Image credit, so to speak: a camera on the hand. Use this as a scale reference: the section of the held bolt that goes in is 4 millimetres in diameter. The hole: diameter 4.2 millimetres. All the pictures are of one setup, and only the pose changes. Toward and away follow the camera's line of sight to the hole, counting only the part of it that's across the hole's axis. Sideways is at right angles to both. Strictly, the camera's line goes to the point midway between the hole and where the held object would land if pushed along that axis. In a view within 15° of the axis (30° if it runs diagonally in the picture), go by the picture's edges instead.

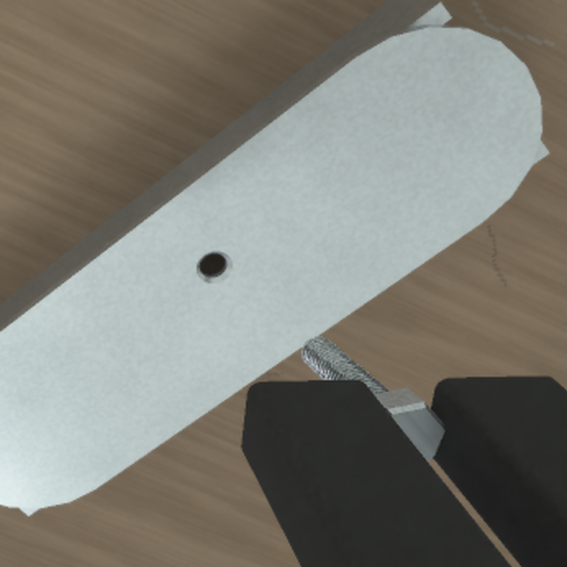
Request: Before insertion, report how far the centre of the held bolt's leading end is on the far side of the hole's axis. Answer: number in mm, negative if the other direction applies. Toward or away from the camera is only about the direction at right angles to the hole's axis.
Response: -1
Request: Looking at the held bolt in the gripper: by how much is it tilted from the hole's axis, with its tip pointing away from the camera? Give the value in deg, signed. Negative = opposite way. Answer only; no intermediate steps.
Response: +8

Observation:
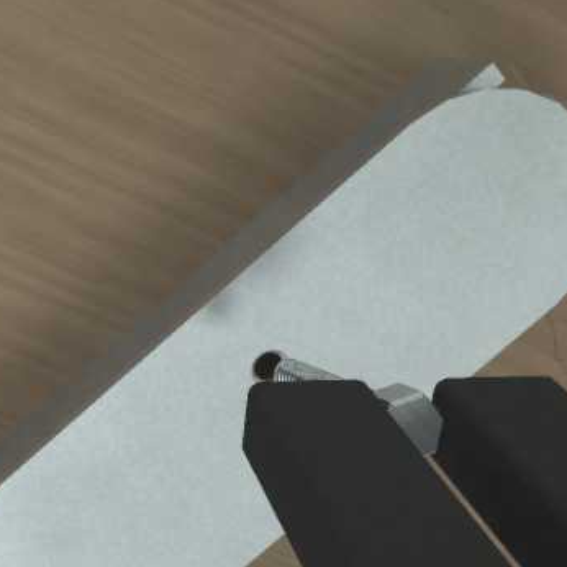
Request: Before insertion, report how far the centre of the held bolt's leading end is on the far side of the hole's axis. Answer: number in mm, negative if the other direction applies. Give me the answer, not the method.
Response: -5

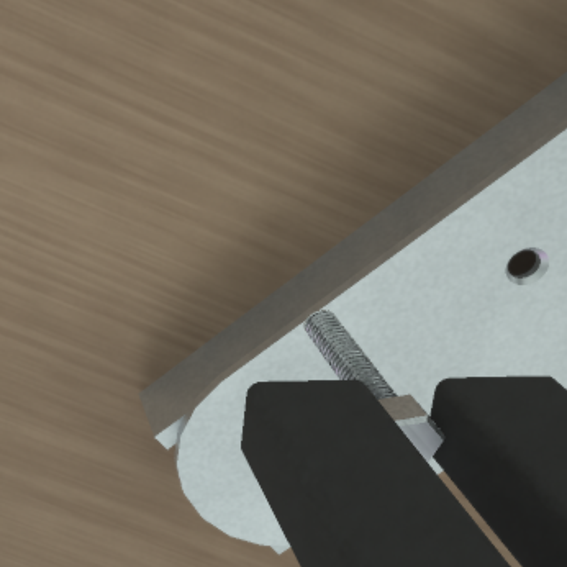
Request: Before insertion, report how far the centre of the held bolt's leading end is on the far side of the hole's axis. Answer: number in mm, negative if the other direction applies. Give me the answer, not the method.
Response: -23
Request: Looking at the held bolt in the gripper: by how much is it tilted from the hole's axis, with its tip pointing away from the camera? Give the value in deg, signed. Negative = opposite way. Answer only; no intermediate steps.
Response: -3

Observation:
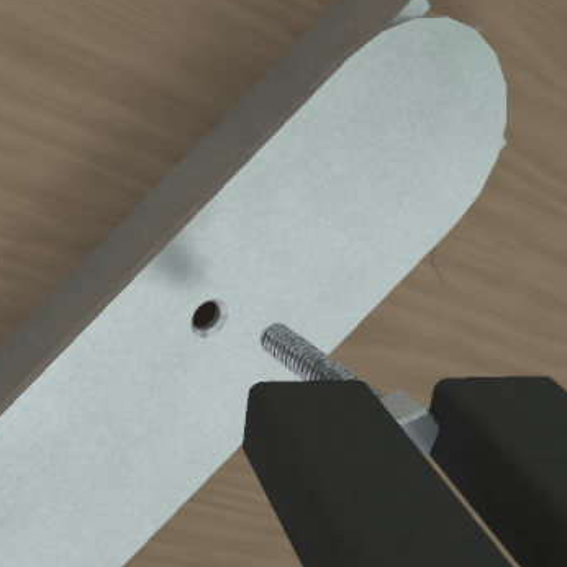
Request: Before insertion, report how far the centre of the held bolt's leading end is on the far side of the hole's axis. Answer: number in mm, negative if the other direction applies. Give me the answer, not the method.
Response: +1
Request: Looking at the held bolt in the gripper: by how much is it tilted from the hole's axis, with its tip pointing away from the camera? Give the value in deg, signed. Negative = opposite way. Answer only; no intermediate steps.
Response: 0

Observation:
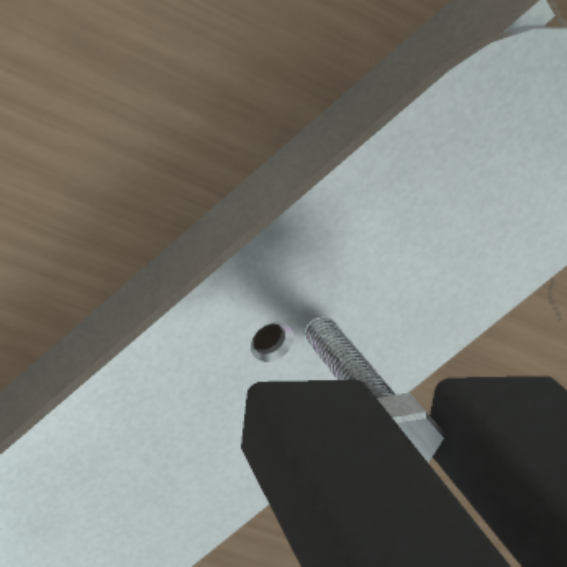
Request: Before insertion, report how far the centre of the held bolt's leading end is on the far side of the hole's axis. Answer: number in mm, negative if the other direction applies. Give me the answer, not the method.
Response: +3
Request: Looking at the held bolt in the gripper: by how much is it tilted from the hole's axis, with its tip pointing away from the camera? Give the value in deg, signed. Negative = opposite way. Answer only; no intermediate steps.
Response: +7
